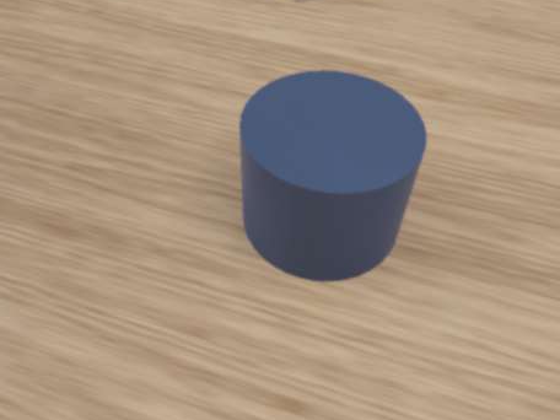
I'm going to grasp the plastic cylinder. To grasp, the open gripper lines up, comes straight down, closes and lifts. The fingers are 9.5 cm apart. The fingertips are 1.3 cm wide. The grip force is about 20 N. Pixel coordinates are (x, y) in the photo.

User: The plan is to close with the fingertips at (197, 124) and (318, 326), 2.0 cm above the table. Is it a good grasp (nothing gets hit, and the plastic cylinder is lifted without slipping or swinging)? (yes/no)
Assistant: no
